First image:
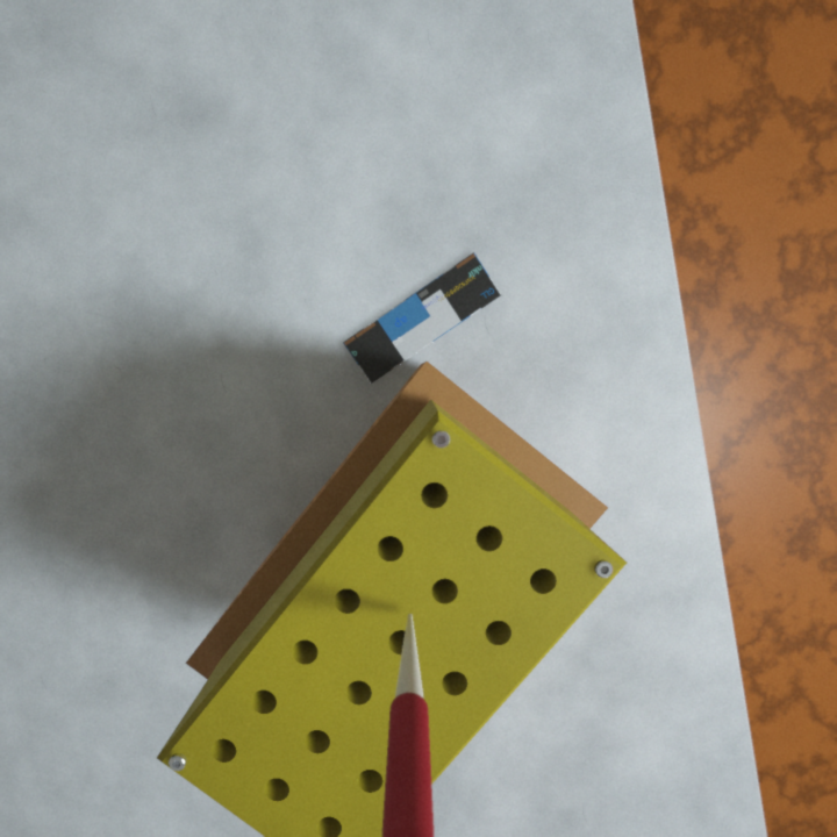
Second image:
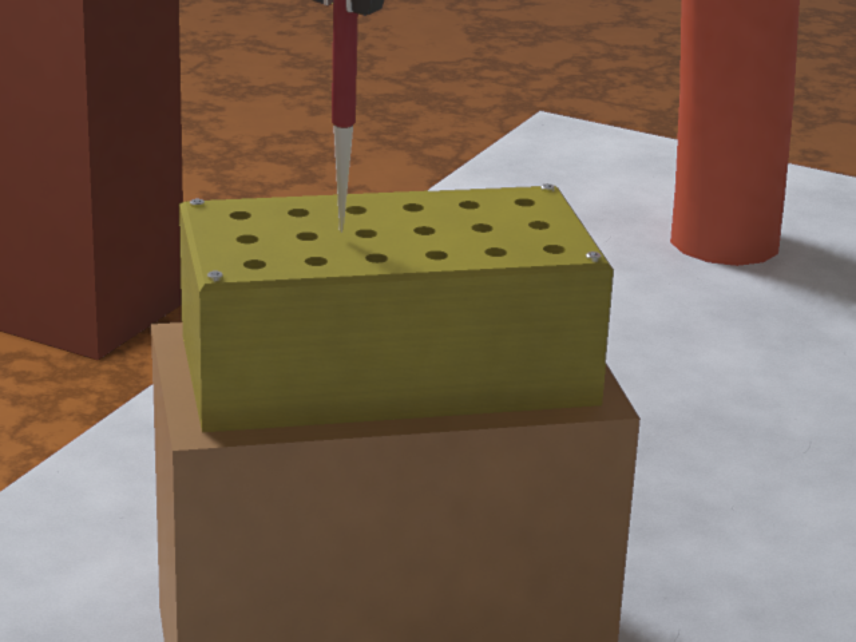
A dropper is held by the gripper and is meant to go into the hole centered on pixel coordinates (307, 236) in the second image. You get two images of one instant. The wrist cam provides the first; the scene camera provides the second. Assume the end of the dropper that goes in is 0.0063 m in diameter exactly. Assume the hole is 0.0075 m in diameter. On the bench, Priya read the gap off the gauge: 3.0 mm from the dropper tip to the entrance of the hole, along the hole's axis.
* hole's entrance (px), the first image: [444, 591]
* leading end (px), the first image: [409, 615]
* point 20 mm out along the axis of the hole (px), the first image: [450, 628]
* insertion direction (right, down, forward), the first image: [0.01, -0.10, 0.99]
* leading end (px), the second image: [341, 231]
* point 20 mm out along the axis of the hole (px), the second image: [307, 179]
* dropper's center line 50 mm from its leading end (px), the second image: [344, 86]
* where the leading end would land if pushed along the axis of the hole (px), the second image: [341, 239]
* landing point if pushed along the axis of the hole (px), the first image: [409, 610]

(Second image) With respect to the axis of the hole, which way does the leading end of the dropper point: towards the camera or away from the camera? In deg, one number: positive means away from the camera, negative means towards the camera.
0

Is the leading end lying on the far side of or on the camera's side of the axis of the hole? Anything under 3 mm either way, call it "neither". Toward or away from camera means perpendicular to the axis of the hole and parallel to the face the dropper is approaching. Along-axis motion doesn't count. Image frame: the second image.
neither

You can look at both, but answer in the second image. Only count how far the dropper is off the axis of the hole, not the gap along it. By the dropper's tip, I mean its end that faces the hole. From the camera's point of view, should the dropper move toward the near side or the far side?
Toward the far side.

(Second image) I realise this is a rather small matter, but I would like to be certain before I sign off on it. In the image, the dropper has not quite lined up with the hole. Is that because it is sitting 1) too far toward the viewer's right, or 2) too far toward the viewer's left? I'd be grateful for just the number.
1

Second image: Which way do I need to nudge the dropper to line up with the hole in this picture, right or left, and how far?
Left, 11.2 mm

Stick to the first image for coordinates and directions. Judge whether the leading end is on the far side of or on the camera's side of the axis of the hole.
far side

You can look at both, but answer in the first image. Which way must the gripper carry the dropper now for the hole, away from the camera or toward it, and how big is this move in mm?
Toward the camera, 5.1 mm.
